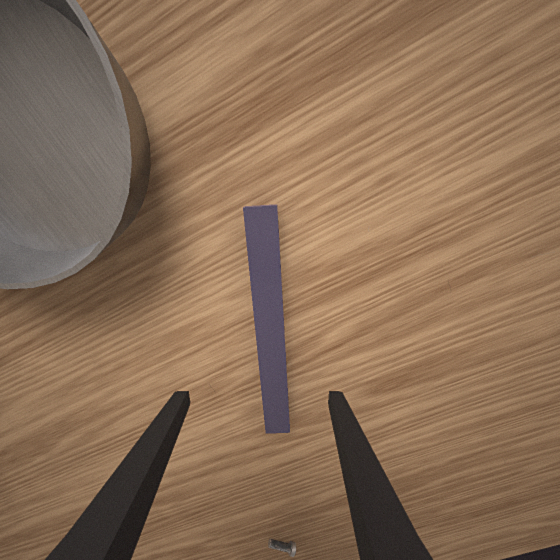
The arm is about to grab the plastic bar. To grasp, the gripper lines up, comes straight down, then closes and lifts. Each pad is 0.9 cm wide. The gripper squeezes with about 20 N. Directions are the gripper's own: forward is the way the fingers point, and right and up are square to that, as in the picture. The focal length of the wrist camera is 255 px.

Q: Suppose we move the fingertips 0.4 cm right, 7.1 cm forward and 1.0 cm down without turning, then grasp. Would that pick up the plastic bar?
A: Yes

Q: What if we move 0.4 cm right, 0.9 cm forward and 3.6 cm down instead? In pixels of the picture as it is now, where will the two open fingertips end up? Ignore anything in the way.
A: (209, 433) and (328, 433)

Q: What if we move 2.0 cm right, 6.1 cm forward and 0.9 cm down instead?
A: (245, 342) and (339, 342)
